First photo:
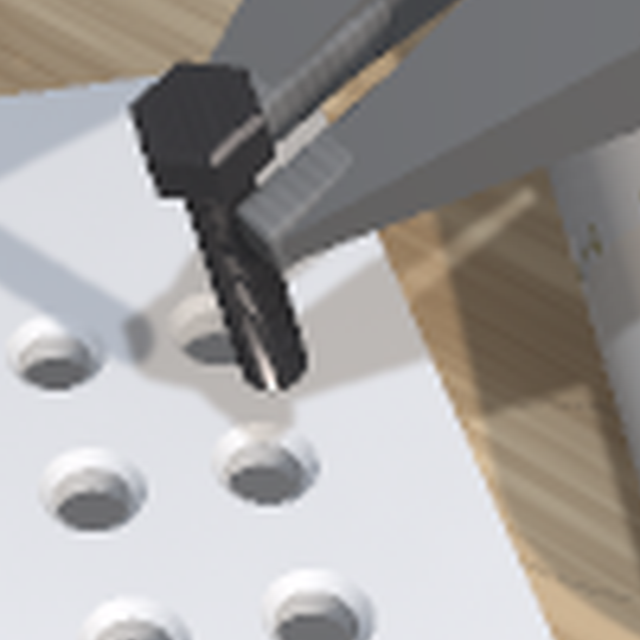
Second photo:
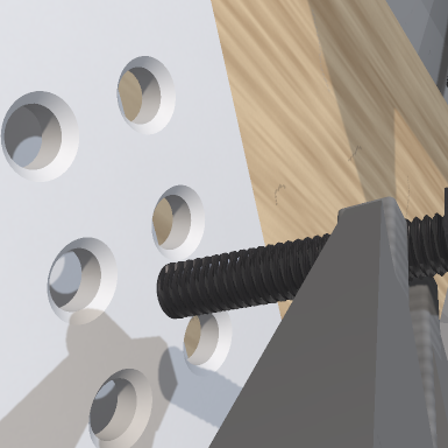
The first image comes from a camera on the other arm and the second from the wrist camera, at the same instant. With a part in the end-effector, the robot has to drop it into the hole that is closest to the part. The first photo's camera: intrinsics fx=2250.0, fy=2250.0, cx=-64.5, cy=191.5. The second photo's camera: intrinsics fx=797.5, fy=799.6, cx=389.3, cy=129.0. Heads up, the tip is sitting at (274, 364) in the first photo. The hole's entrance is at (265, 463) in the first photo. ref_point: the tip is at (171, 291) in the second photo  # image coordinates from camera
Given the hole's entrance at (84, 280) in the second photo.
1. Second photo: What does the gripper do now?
Tilt the part's rear end 14° toward the bottom of the picture and 9° to the near side, pivoting on its tip. Then guide it straight in.
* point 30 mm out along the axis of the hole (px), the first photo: (280, 290)
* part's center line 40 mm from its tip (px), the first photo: (210, 159)
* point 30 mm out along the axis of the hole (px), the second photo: (241, 298)
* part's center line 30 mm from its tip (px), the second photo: (372, 256)
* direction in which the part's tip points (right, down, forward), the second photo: [-0.94, 0.21, 0.27]
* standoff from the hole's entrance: 17.7 mm
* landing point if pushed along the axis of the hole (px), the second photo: (83, 281)
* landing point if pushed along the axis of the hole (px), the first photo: (265, 462)
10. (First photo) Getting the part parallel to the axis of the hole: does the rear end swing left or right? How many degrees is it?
right, 12°
